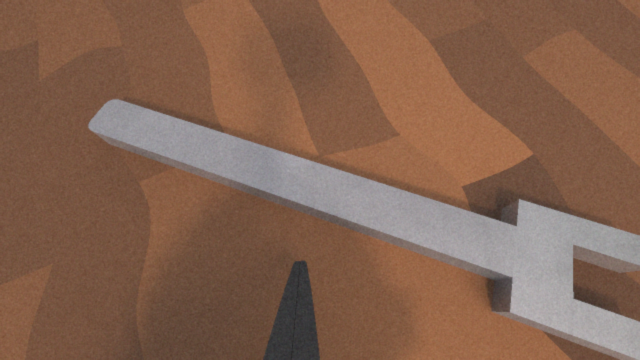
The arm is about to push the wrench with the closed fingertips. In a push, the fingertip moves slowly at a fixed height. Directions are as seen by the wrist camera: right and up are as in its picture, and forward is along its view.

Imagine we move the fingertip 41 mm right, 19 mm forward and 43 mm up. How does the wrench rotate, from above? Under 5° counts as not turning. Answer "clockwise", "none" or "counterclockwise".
none

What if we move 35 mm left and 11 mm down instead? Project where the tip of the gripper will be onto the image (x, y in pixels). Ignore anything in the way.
(217, 291)

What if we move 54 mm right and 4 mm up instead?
(431, 254)

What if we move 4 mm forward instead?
(301, 261)
